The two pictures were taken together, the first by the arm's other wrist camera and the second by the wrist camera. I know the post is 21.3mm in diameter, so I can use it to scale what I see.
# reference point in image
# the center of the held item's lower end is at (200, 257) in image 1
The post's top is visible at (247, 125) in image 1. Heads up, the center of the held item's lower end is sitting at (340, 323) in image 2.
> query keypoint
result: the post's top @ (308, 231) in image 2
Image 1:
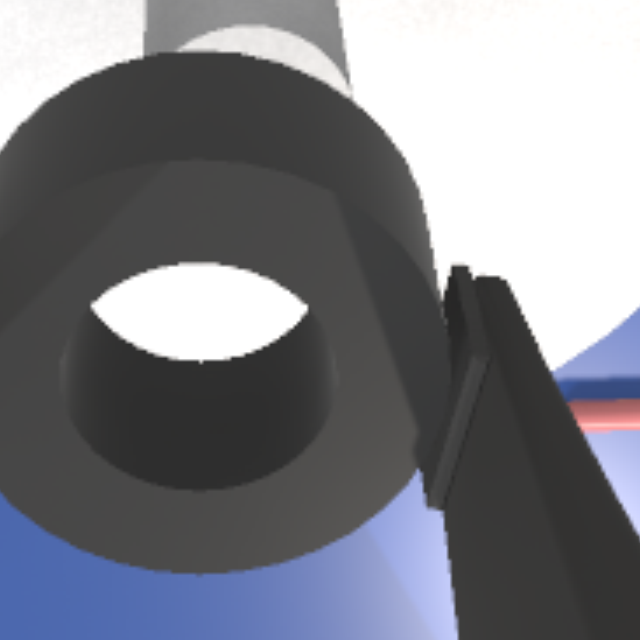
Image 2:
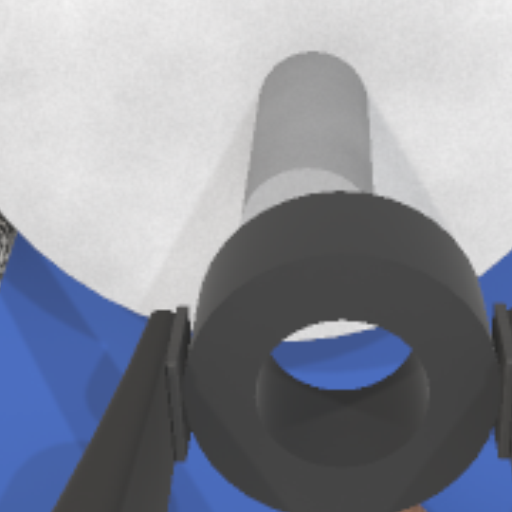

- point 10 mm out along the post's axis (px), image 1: (250, 173)
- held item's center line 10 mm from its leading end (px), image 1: (199, 320)
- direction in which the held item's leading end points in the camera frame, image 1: [0.01, -0.55, 0.83]
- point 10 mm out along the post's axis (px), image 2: (306, 261)
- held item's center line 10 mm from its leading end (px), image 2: (341, 360)
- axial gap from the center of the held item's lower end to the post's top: 27.9 mm
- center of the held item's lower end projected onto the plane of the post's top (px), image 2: (339, 233)
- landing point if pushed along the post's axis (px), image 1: (198, 113)
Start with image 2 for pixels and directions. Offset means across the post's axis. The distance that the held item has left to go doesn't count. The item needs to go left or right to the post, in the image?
Left
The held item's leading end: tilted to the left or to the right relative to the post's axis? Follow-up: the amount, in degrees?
0°
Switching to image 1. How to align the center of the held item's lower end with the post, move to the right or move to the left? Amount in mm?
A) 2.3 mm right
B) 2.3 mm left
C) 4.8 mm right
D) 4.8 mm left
C
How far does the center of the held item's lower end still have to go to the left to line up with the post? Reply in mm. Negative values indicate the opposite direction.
-4.8
